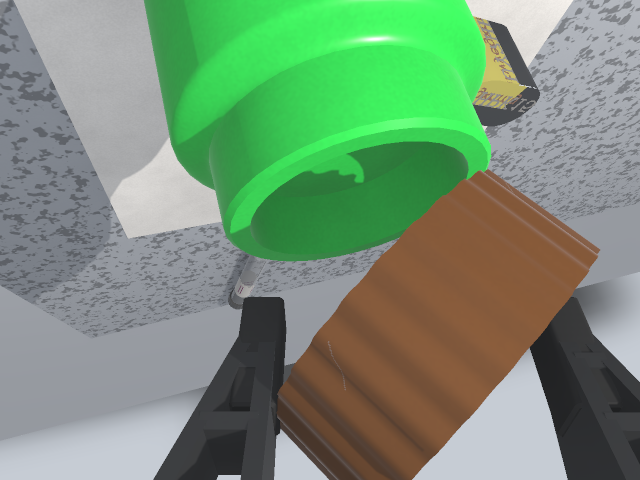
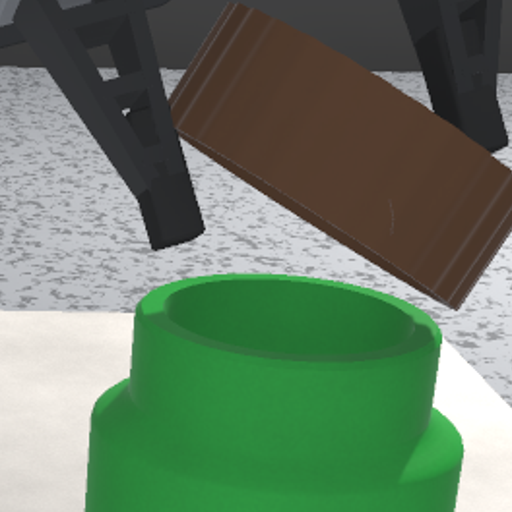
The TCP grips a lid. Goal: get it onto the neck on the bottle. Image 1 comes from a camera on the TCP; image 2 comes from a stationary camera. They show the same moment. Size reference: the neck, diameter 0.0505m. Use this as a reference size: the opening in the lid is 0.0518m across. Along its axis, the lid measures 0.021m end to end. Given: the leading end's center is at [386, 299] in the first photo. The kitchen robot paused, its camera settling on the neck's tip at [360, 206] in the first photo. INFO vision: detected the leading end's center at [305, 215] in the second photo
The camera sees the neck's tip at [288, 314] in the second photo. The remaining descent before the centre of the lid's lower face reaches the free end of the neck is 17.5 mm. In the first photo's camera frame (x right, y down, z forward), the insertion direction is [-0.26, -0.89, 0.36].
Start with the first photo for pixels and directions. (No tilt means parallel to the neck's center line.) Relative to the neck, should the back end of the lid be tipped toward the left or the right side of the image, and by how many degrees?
Toward the left side, 31 degrees

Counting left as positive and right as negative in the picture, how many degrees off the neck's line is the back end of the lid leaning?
-31°

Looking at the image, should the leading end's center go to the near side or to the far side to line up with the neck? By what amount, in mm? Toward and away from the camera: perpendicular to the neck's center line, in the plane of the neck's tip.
near side, 3 mm

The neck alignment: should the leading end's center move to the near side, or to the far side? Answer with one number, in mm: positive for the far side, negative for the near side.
-3
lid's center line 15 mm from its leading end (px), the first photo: [453, 357]
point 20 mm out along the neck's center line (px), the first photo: [393, 308]
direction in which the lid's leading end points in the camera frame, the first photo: [-0.72, -0.62, 0.31]
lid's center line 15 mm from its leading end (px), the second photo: [359, 133]
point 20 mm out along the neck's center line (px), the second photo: [301, 195]
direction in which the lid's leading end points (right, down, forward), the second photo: [-0.53, 0.83, 0.19]
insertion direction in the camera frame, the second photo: [-0.05, 0.91, 0.41]
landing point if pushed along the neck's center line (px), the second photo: [294, 320]
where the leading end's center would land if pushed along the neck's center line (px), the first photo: [358, 213]

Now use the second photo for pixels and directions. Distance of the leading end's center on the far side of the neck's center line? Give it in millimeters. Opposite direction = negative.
-3
